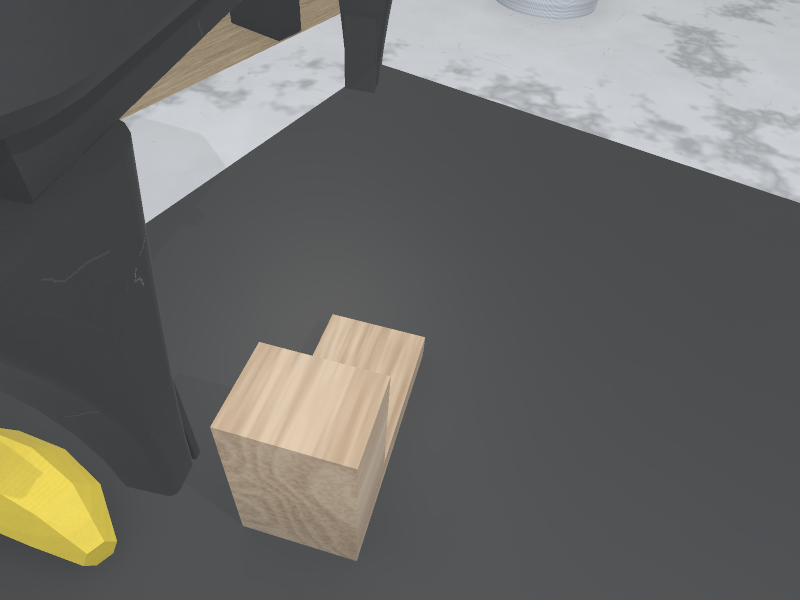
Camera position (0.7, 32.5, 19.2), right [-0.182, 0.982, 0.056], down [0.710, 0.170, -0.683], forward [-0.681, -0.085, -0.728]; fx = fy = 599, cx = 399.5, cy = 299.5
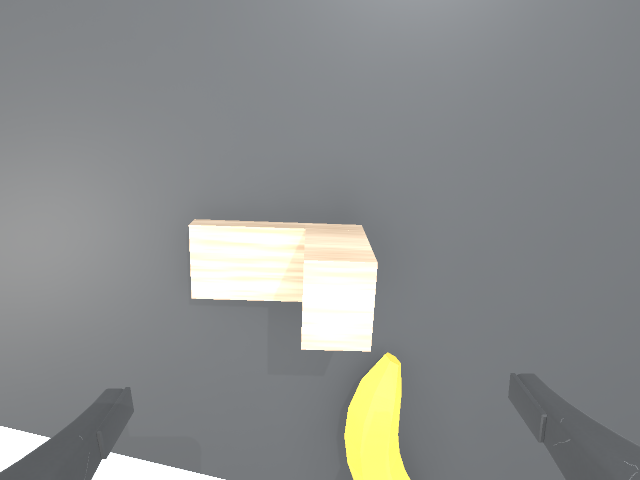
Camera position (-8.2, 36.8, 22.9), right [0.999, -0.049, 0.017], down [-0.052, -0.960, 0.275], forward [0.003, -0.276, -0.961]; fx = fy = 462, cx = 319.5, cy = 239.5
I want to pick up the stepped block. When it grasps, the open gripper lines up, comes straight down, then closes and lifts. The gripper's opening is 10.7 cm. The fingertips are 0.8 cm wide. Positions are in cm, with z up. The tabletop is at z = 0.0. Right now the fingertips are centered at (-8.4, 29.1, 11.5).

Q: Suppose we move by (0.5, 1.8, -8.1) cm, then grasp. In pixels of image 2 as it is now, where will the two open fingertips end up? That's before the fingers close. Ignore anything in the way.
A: (205, 251) and (447, 243)

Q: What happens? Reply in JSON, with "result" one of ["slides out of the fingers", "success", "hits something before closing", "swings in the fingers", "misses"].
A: {"result": "success"}

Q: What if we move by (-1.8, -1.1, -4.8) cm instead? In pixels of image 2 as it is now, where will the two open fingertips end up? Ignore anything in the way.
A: (137, 351) and (411, 341)

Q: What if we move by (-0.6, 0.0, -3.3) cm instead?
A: (150, 343) and (453, 332)
